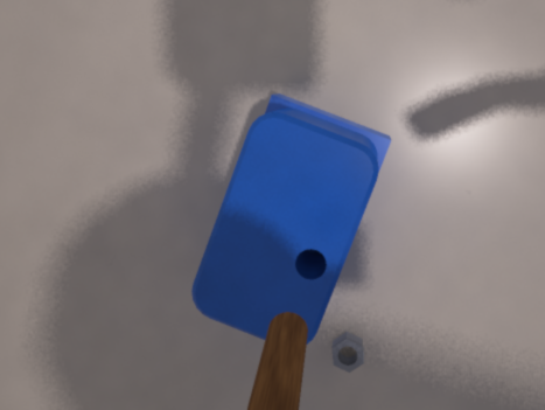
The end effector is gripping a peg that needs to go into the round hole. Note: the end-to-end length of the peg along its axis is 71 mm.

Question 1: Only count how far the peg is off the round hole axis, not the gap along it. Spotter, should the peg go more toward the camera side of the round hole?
Yes

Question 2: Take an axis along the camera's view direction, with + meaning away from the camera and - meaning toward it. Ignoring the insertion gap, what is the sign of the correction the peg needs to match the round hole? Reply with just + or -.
-

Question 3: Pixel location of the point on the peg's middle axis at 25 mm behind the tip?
[275, 397]

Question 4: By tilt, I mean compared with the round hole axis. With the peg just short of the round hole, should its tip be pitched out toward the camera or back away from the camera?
Back away from the camera

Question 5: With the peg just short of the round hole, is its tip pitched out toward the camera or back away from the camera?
Out toward the camera

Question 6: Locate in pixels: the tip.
[288, 330]

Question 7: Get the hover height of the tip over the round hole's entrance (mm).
45 mm

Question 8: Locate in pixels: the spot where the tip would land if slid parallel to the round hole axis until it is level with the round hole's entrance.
[309, 266]

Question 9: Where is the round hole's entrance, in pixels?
[310, 264]

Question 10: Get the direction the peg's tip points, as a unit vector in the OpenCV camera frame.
[0.00, -0.15, 0.99]
